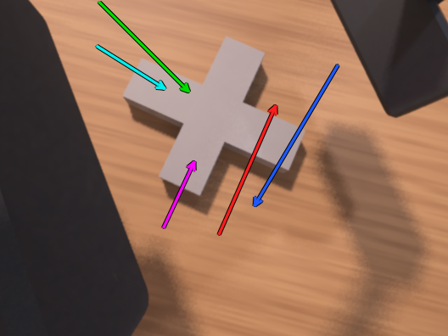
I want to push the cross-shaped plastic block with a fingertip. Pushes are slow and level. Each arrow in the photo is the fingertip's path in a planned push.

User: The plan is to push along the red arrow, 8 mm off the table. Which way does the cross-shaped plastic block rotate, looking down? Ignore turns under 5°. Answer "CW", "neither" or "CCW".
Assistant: CCW
